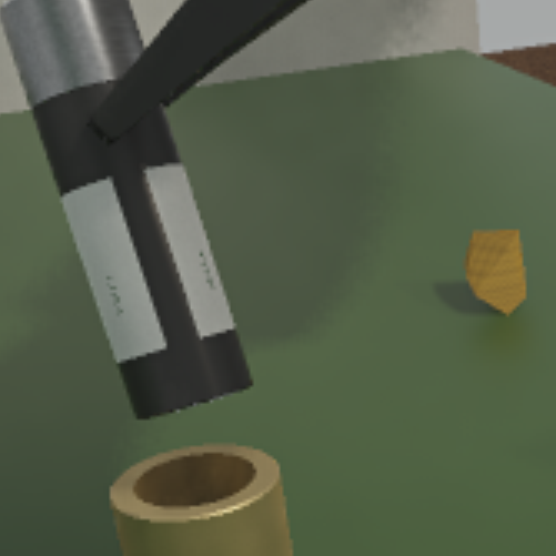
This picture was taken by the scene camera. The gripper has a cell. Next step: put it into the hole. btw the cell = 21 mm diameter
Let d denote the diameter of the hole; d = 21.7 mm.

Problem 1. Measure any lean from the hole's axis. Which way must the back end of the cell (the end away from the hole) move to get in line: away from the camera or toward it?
Toward it

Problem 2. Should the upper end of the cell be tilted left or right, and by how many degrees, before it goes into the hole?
Right, 8 degrees

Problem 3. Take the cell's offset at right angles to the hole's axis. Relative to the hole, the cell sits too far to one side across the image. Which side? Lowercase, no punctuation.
right

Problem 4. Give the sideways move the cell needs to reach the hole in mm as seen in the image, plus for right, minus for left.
-2.6 mm
